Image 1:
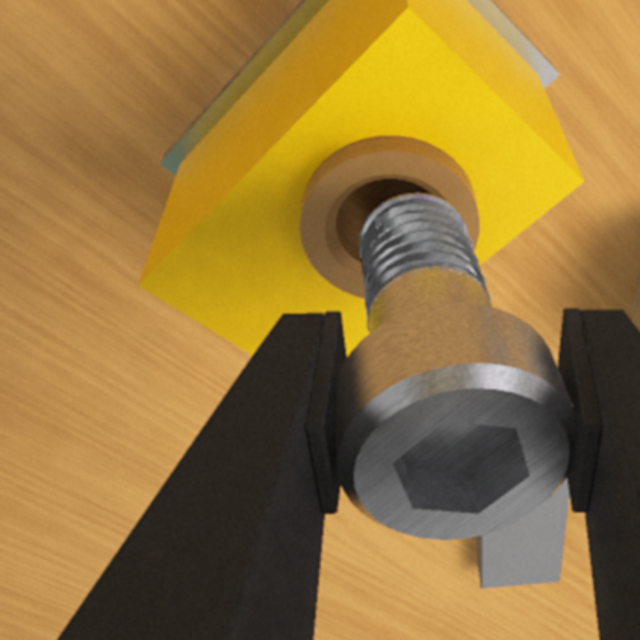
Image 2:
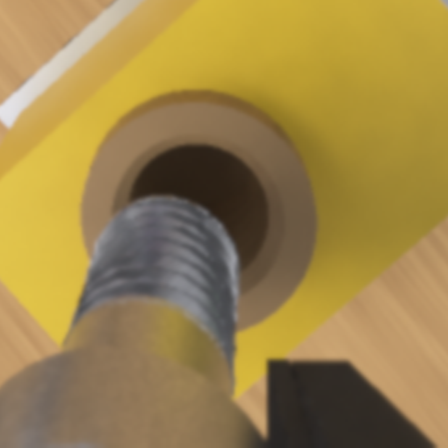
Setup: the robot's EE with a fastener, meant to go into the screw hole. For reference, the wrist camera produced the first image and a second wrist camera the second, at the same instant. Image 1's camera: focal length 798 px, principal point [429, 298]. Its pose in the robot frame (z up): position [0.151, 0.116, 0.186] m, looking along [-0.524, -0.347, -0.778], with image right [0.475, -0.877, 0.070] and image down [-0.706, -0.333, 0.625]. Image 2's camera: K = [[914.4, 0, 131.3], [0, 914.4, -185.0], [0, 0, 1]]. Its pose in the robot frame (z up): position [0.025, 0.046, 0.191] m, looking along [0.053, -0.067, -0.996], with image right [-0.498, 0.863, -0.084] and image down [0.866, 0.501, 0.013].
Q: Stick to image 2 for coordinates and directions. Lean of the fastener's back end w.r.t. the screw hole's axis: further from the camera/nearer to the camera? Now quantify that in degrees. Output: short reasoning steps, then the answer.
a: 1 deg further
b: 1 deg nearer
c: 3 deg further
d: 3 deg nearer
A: If it were straight, the fastener would be seen about 27° from end-on
It's seen about 30° from end-on
Its back end leans 30 - 27 = 3° further from the camera, so its leading end points nearer to the camera
Final answer: c
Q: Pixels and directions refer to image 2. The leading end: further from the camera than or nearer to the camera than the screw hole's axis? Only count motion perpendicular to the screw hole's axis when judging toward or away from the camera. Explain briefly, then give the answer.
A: Image 2: leading end at [167, 262], screw hole at [197, 220]
Image 1: leading end at [413, 239], screw hole at [390, 231]
Let g be the gap along the axis, d the offset away from image 2's camera, and s the offset to the right in image 2
s ≈ -3.9 mm
In image 2 it looks 5.5 mm out along the axis: 0.42 g + 0.91 d + 0.03 s = 5.5
In image 1 it looks 1.6 mm out along the axis: 0.56 g - 0.83 d - 0.04 s = 1.6
Solving: g = 7.0 mm, d = 3.0 mm
Final answer: further
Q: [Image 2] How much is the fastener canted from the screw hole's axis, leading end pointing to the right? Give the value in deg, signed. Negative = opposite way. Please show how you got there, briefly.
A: Leading end at [167, 262]
30 mm back along its center line: [136, 421]
If it were straight, that would be at [153, 407]
The difference has a component of 16.3 px to the left
At about 9.69 px/mm, that's 16.3 / 9.69 = 1.7 mm
Its back end leans asin(1.7 / 30) = 3° that way, so its leading end points to the right
Final answer: 3
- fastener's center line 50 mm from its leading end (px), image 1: [456, 440]
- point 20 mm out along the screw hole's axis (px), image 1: [394, 298]
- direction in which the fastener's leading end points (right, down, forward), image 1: [-0.13, -0.58, 0.81]
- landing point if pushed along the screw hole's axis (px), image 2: [169, 238]
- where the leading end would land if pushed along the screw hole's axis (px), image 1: [411, 218]
